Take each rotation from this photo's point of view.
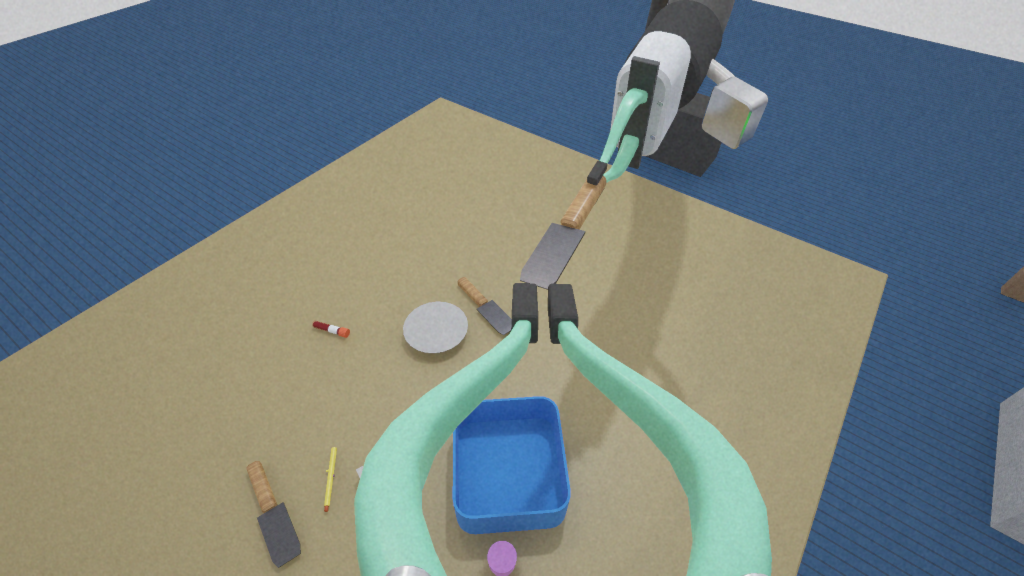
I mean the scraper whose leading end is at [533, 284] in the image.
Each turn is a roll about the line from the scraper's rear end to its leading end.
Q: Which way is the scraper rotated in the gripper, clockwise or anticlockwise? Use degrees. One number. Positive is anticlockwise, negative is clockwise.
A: +7.5
